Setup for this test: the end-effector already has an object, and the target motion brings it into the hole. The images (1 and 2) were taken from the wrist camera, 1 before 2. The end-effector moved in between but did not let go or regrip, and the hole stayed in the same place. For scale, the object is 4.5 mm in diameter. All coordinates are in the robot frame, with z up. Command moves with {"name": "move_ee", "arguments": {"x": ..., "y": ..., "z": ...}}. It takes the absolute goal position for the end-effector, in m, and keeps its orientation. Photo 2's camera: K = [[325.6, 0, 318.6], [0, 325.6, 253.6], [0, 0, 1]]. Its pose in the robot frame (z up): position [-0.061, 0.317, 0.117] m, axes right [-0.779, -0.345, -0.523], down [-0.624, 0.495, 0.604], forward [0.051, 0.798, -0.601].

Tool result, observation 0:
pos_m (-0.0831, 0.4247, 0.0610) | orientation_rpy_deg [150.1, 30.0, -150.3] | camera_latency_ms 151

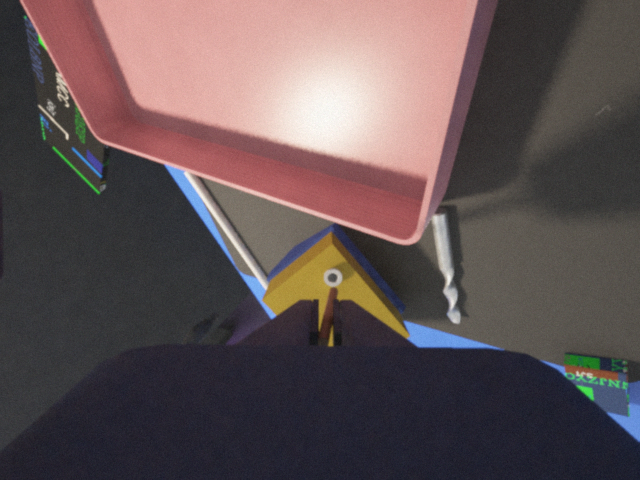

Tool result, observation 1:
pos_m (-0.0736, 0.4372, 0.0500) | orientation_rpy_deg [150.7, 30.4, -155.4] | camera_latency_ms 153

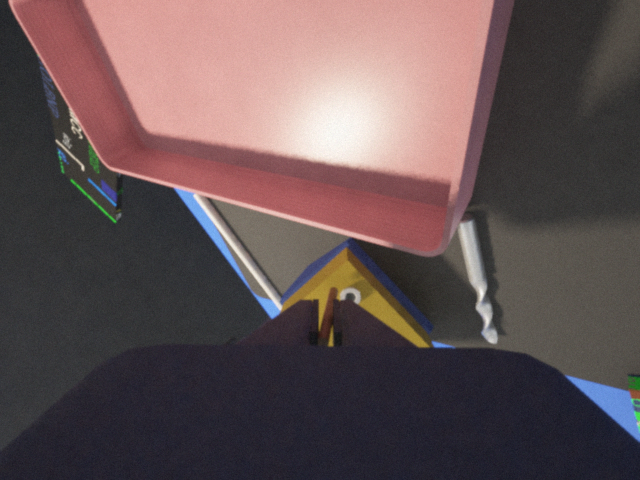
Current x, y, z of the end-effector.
(-0.0736, 0.4372, 0.0500)
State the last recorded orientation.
[150.7, 30.4, -155.4]
